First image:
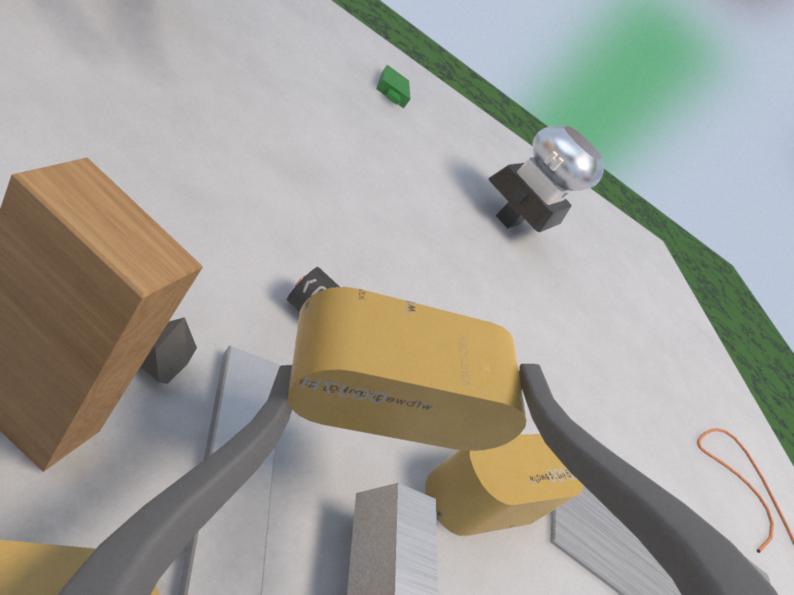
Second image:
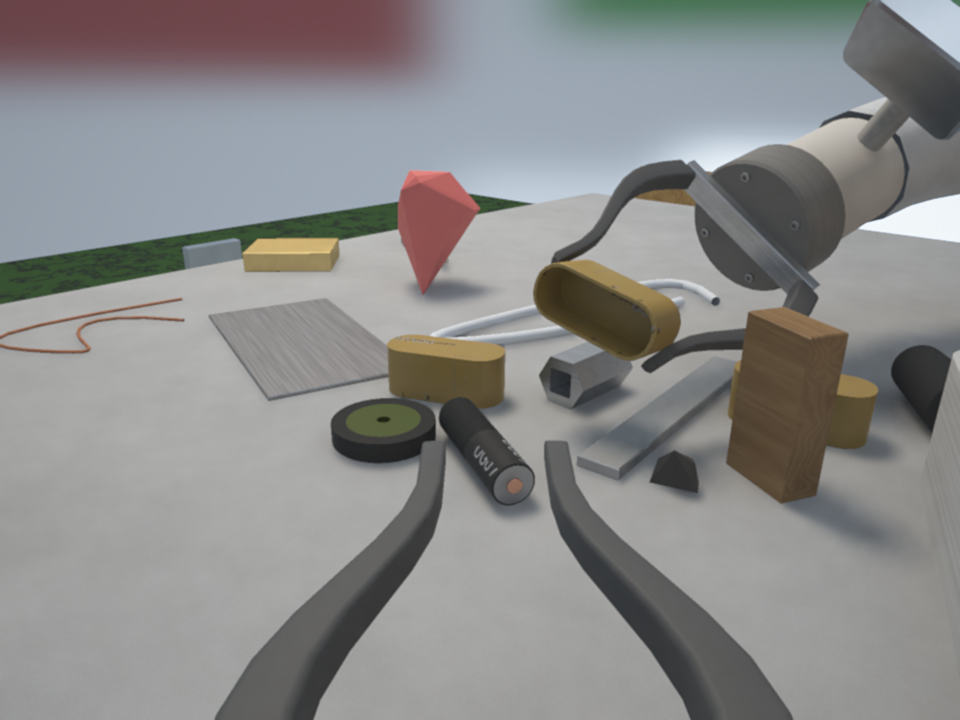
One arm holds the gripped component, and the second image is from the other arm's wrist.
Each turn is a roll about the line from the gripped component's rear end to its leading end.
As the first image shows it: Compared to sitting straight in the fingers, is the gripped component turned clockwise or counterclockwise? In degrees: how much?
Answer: 22° clockwise

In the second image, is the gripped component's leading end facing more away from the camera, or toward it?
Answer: Toward

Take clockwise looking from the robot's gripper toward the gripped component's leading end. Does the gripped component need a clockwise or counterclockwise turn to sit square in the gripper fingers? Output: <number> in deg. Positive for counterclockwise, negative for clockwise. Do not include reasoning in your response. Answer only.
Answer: +22
